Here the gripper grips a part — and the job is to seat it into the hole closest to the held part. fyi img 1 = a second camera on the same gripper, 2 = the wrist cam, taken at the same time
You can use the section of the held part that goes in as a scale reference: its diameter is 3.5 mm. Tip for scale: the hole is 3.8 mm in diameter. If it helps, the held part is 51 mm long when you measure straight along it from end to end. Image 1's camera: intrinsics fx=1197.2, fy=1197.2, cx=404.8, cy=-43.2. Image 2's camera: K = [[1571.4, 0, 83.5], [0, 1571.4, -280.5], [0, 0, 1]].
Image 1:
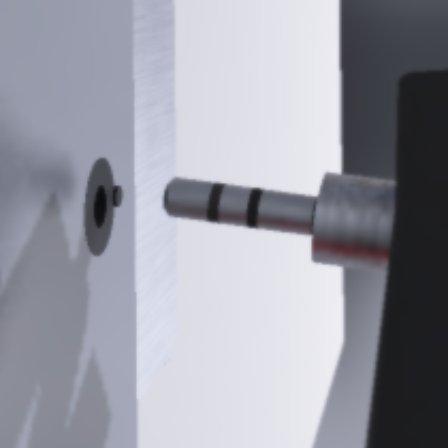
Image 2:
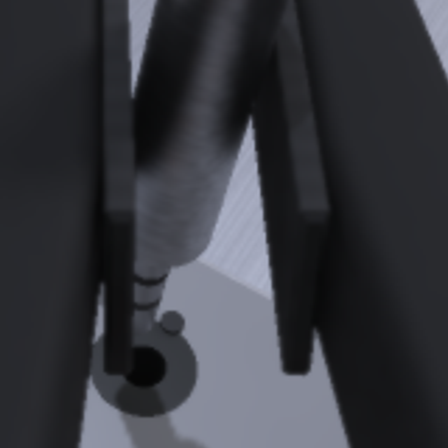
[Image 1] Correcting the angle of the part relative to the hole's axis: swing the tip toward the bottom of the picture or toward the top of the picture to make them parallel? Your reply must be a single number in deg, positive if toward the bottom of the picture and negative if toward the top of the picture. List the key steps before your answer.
Tip at (167, 195)
10 mm back along its center line: (276, 210)
If it were straight, that would be at (277, 195)
The difference has a component of 15.0 px toward the bottom of the picture
At about 11.45 px/mm, that's 15.0 / 11.45 = 1.3 mm
Its tail end leans asin(1.3 / 10) = 7° that way, so its tip points toward the top of the picture
Answer: +7
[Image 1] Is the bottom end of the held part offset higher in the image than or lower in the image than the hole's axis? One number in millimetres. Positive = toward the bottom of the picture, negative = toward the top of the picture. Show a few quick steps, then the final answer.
Tip at (167, 195), hole at (99, 206)
Gap along the axis ≈ 6.3 mm
Pushed straight in, it lands at (97, 195)
Its miss has a component of 10.6 px toward the top of the picture
Scale that way ≈ 11.32 px/mm
Offset = 10.6 / 11.32 = 0.9 mm
Answer: -0.9
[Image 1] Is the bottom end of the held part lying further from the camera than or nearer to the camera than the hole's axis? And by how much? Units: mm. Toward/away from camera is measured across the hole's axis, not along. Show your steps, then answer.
Image 1: tip at (167, 195), hole at (99, 206)
Image 2: tip at (131, 318), hole at (143, 366)
Let g be the gap along the axis, d the offset away from image 1's camera, and s the offset downward in image 1
s ≈ -0.9 mm
In image 1 it looks 5.8 mm out along the axis: 0.96 g + 0.3 d = 5.8
In image 2 it looks -1.3 mm across the axis (right is positive): 0.6 d + 0.8 s = -1.3
Solving: g = 6.3 mm, d = -1.0 mm
Answer: Nearer, 1.0 mm
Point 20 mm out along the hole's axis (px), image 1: (319, 206)
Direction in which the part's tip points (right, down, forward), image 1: [-0.99, -0.12, 0.09]
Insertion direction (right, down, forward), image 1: [-1.00, 0.01, 0.05]
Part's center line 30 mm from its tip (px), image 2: (197, 83)
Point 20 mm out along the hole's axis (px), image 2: (159, 205)
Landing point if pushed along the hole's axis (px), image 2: (127, 365)
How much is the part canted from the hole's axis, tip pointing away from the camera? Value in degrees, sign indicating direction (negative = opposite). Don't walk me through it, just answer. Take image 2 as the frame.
+5
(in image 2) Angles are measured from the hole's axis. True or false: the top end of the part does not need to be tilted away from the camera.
False
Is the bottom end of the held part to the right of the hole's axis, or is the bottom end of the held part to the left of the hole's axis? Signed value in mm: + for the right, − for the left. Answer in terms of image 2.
-1.3
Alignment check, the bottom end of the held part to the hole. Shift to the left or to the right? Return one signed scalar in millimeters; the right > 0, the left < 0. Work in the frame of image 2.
+1.3
